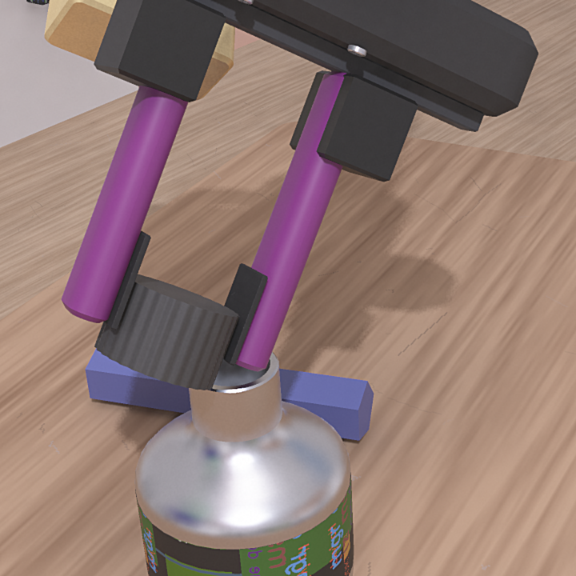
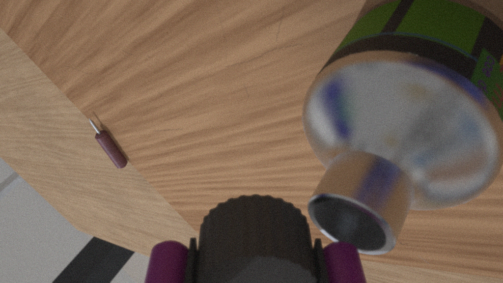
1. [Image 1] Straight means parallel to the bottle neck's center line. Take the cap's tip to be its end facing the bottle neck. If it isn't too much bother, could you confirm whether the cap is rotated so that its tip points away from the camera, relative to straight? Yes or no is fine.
No

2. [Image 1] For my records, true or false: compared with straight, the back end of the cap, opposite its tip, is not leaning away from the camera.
False

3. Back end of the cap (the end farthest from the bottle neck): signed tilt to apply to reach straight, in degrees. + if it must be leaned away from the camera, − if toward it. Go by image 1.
-22°

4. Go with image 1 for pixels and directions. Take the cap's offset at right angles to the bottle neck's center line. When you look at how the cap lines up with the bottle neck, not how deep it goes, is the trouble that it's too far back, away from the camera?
No

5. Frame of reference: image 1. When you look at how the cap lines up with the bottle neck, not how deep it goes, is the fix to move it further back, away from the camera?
Yes

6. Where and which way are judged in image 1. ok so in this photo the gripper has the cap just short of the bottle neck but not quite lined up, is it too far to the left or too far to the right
too far to the left

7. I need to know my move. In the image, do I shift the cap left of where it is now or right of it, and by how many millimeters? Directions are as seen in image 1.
Right of it, 21.6 mm

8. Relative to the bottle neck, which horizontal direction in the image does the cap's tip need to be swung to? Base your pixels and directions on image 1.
Right

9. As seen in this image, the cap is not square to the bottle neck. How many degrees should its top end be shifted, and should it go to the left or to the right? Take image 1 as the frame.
27 degrees, to the left
